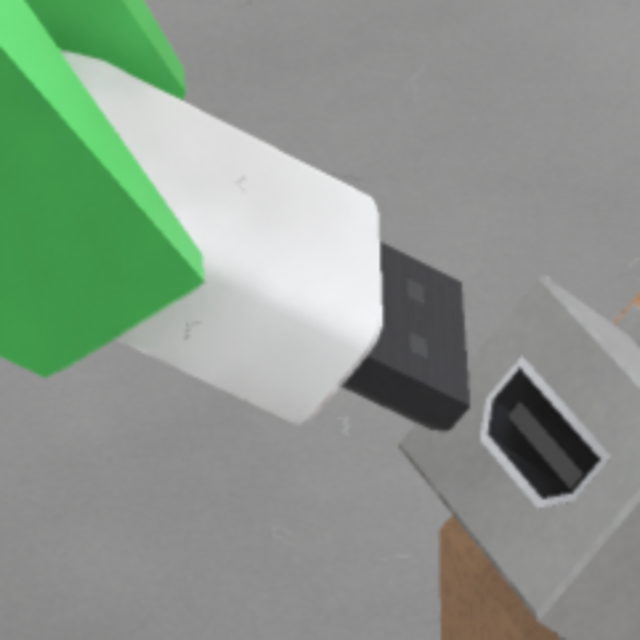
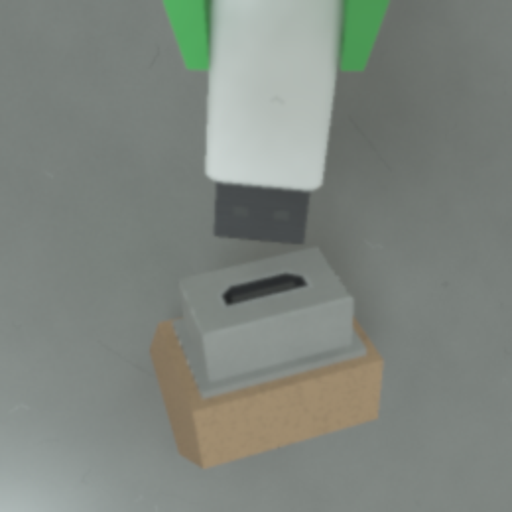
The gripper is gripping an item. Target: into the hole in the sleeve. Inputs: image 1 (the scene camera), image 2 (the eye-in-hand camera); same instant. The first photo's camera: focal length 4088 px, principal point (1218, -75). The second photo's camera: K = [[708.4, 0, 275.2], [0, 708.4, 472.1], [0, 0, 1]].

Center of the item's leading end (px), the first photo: (450, 365)
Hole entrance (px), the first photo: (537, 439)
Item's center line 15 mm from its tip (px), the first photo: (266, 275)
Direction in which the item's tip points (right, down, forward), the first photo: [0.75, 0.46, 0.48]
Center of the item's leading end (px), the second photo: (259, 236)
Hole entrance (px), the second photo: (263, 287)
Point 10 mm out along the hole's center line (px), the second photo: (259, 234)
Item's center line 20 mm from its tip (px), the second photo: (270, 94)
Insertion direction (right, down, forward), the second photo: [0.04, 0.64, 0.77]
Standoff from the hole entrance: 10.4 mm
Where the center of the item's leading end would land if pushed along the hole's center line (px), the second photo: (262, 291)
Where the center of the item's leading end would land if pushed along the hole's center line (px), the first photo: (548, 432)
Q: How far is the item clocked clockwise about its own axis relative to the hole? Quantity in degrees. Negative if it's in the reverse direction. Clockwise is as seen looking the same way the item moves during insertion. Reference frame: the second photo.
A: +20
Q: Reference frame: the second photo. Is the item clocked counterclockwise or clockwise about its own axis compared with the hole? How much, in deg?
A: 20° clockwise
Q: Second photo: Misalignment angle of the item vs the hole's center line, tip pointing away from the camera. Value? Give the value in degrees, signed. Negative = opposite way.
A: -12
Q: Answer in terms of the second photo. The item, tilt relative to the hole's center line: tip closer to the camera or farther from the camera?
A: Closer
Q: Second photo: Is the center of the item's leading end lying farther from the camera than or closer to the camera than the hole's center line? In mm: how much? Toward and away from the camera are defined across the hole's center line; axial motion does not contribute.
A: 1.0 mm closer
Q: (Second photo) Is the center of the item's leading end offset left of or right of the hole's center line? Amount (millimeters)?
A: 0.1 mm left
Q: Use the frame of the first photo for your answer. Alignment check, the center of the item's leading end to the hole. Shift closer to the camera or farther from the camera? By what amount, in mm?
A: 0.5 mm farther
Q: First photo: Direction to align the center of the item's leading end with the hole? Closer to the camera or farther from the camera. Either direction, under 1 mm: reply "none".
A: none
